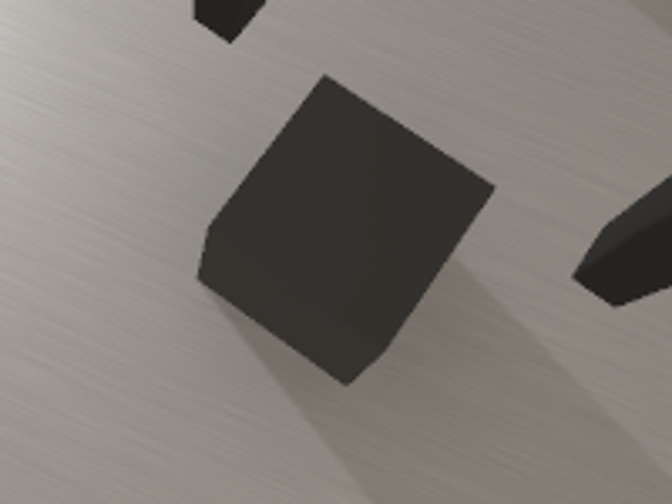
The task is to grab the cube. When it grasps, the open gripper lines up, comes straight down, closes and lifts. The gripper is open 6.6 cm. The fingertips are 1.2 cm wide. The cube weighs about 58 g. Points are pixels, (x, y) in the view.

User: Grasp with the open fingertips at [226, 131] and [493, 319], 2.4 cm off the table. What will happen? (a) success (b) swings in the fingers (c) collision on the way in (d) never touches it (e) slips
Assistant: a
